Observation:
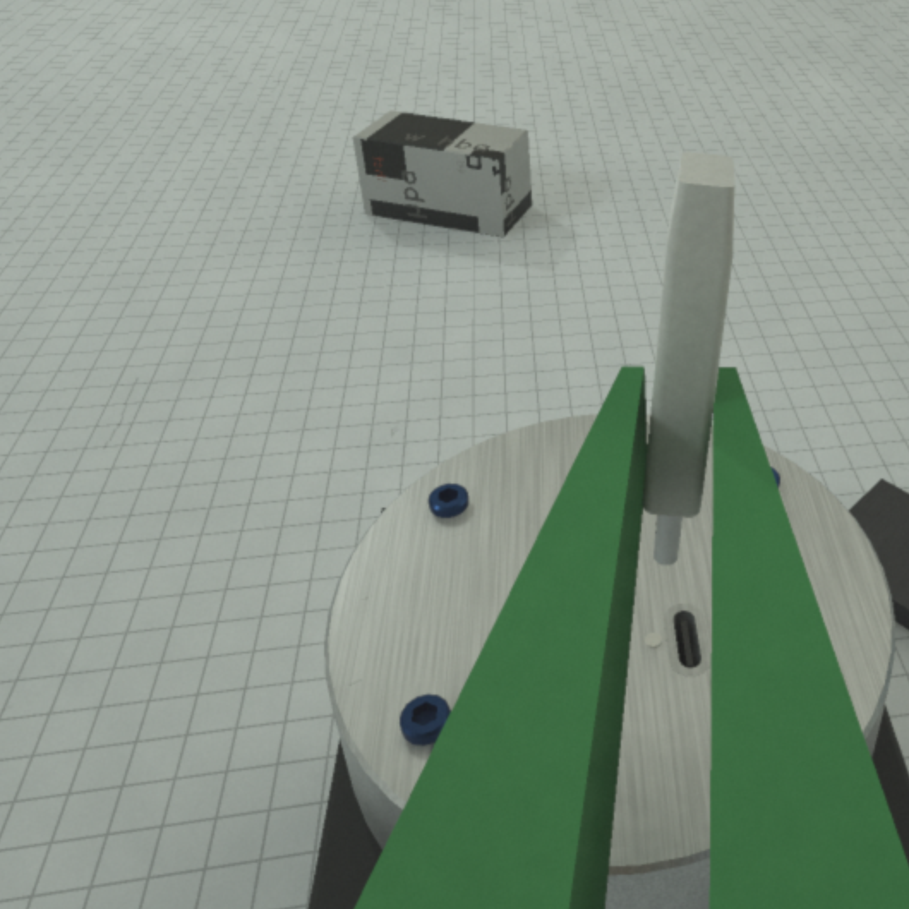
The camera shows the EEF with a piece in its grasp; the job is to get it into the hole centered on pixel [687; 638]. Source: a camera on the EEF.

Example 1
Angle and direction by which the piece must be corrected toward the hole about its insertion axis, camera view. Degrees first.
9.3° counterclockwise
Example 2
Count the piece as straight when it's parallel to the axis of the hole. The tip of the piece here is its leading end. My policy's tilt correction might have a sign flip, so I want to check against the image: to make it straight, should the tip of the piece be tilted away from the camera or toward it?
The tip should be tilted away from the camera.
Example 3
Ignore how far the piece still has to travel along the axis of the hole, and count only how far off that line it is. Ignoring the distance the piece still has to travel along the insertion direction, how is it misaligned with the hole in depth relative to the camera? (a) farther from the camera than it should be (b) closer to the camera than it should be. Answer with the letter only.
b
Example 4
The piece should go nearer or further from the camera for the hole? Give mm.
Further, 6.8 mm.
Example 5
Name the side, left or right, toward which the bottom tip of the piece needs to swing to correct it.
right
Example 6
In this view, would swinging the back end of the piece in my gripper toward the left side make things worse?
No
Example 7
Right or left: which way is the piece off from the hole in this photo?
It's off to the left.
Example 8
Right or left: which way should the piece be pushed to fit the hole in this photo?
It should be pushed to the right.
